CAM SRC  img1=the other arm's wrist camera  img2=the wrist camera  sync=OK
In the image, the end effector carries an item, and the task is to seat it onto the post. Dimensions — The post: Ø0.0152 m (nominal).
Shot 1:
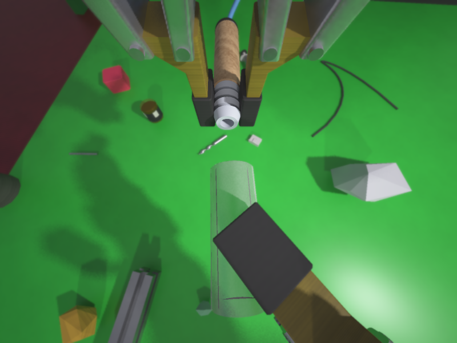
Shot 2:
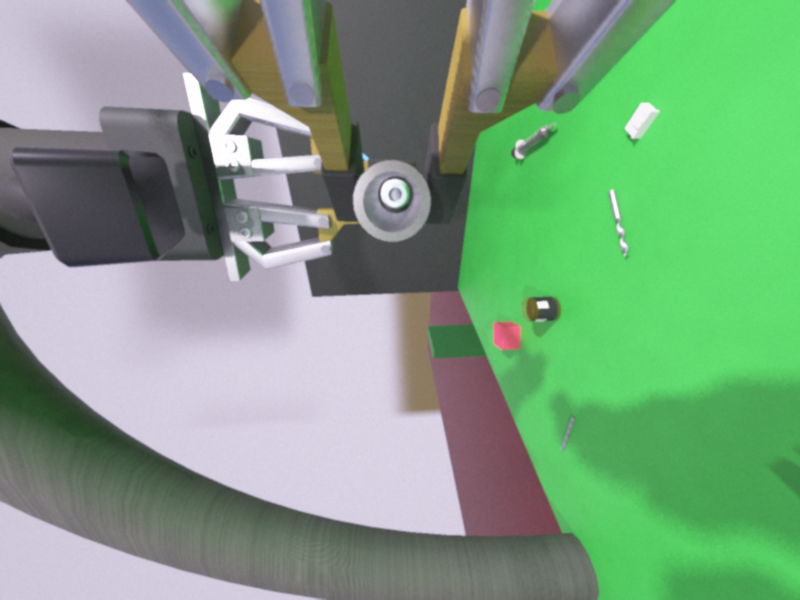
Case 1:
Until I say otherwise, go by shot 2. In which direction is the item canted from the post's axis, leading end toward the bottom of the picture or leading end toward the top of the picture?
Down

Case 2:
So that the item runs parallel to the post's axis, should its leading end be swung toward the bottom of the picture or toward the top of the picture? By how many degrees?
2.3° up

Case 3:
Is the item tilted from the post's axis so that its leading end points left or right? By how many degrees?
1.3° right

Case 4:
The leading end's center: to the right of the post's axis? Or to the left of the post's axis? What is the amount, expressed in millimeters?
0.2 mm right

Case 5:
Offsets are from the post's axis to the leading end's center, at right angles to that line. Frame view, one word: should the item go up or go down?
down

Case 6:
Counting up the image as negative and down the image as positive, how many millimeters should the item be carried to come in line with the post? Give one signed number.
+2.1 mm
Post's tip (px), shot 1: [227, 123]
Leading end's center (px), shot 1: [231, 169]
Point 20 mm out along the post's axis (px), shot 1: [227, 156]
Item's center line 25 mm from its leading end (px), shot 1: [234, 223]
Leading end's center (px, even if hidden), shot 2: [395, 195]
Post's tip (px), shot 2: [395, 194]
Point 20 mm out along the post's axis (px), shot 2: [395, 198]
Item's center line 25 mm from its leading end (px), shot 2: [394, 197]
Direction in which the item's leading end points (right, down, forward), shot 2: [0.01, -0.37, 0.93]
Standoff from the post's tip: 27.2 mm
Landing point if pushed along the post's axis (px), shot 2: [395, 190]
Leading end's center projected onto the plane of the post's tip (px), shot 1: [230, 123]

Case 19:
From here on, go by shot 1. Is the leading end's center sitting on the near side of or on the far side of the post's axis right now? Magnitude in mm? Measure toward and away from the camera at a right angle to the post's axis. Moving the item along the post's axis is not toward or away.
0.1 mm to the far side

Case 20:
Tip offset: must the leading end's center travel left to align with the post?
Yes

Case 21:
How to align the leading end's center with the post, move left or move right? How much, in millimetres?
2.1 mm left
